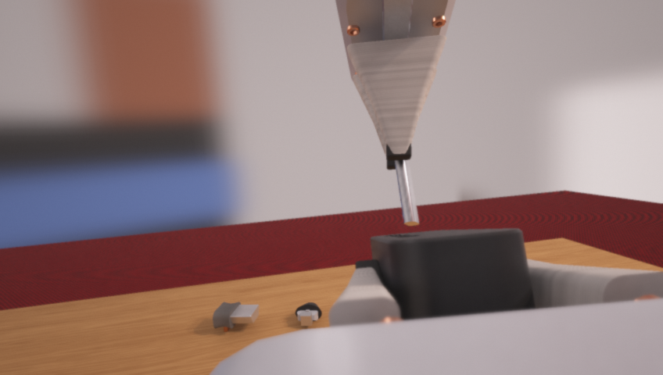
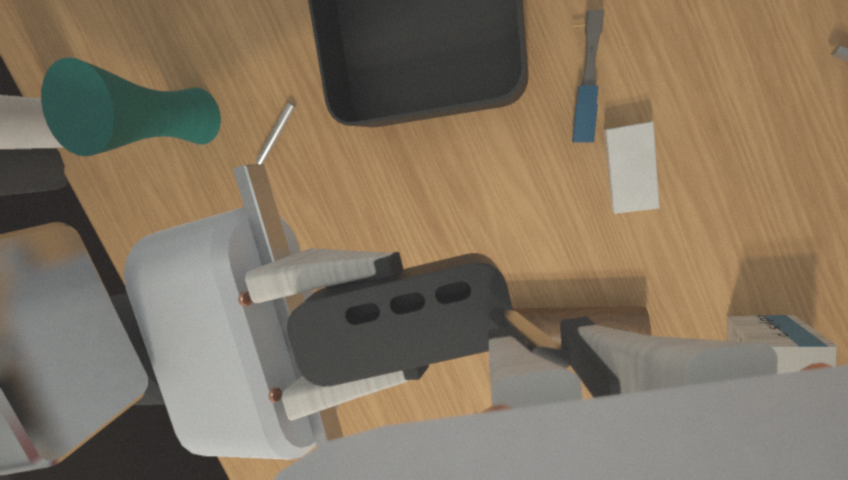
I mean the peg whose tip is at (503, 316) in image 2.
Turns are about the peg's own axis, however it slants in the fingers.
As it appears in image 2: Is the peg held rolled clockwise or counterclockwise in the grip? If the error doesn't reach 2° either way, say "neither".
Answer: Clockwise
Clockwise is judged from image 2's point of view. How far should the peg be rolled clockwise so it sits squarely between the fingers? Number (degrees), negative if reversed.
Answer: -19
